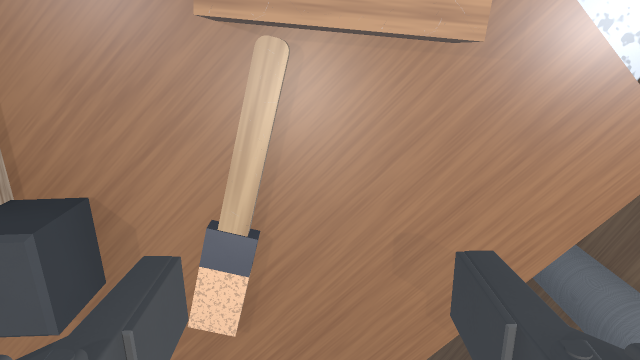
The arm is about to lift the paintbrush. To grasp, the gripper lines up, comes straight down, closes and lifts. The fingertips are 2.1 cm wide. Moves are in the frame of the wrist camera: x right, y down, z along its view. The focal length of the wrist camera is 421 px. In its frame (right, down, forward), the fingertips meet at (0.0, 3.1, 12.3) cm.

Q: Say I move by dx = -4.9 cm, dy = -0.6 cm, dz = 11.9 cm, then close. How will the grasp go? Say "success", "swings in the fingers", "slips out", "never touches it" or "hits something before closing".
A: never touches it

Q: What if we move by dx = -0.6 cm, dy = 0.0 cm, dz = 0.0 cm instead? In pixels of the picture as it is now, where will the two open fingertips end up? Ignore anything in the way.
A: (165, 288) and (432, 283)
